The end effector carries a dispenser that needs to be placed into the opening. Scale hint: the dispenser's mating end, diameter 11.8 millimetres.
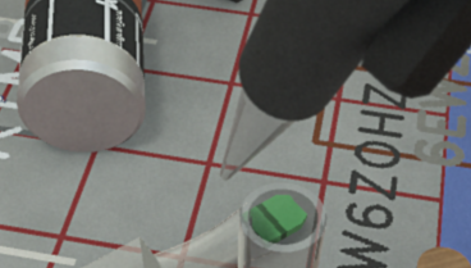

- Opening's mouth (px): [283, 216]
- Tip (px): [225, 174]
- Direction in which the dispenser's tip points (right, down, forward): [-0.22, 0.22, 0.95]
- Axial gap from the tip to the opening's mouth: 6 mm
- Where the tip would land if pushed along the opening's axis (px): [225, 195]

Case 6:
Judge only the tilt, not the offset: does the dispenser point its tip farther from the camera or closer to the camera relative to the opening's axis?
Farther

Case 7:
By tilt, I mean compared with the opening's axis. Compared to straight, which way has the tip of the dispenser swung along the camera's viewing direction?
Away from the camera

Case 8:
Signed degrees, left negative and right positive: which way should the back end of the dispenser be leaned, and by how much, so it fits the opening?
-13.2°

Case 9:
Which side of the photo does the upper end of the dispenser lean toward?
The right.

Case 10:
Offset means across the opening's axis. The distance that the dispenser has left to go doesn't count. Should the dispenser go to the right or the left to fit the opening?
It should go to the right.

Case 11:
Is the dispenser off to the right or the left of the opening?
It's off to the left.

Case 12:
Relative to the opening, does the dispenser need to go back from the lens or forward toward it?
Forward toward the lens, 5 mm.

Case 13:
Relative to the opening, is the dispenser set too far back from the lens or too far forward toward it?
Too far back from the lens, 5 mm.
